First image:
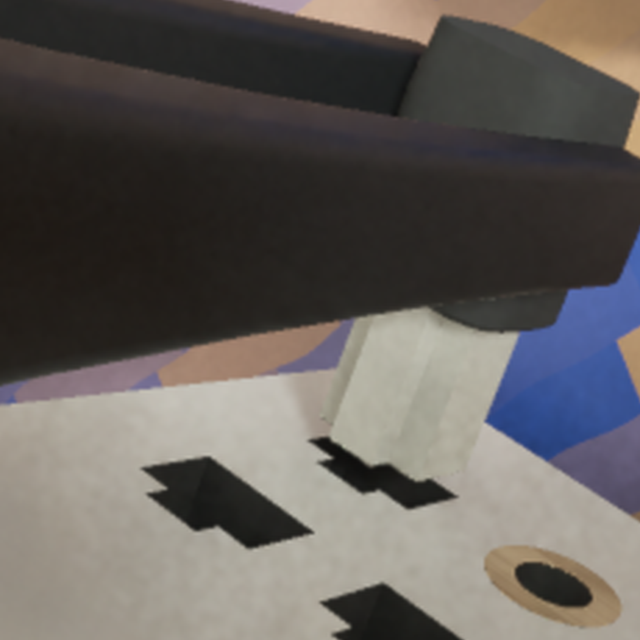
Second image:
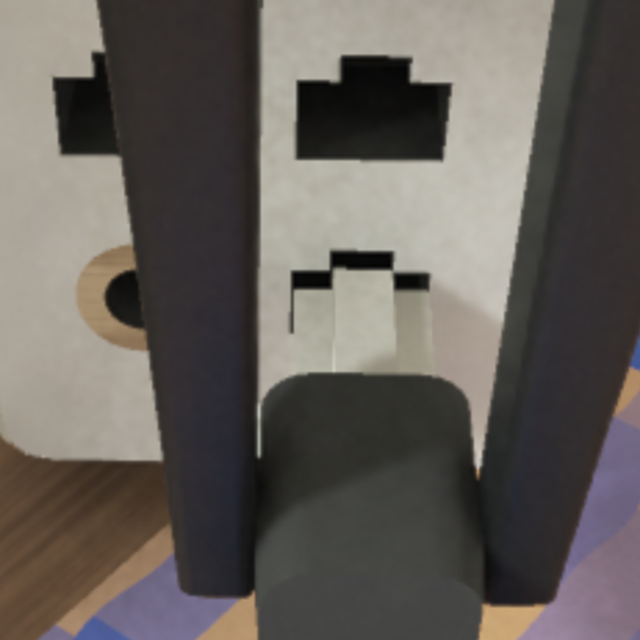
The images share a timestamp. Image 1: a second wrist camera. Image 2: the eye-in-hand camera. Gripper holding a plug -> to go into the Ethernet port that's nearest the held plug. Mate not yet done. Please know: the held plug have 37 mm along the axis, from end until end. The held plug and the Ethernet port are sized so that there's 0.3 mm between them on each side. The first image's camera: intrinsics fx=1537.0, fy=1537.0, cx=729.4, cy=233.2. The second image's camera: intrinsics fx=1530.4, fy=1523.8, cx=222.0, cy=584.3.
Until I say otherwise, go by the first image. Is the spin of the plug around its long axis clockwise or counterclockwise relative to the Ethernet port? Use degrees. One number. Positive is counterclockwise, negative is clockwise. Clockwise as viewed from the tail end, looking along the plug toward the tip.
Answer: 0

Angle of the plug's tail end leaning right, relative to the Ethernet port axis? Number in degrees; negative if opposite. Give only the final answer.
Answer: 0

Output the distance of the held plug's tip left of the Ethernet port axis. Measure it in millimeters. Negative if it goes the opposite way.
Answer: 0.1

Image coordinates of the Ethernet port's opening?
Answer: (383, 468)

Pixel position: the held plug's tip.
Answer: (391, 445)

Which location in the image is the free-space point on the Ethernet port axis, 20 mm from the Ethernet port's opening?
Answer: (464, 262)

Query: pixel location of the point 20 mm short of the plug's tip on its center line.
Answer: (472, 236)

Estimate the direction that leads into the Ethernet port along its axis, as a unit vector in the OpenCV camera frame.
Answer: [-0.39, 0.90, 0.19]

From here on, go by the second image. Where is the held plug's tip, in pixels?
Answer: (359, 318)

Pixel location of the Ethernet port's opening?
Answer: (358, 303)

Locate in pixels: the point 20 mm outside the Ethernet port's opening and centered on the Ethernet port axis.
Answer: (362, 458)

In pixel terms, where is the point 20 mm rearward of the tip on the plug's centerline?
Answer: (364, 476)

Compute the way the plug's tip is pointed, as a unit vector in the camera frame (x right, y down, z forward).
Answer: [0.04, -0.75, 0.66]

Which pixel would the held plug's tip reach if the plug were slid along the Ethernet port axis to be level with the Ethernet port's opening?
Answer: (358, 302)

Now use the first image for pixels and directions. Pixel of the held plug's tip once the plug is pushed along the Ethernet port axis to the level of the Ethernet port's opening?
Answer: (382, 469)
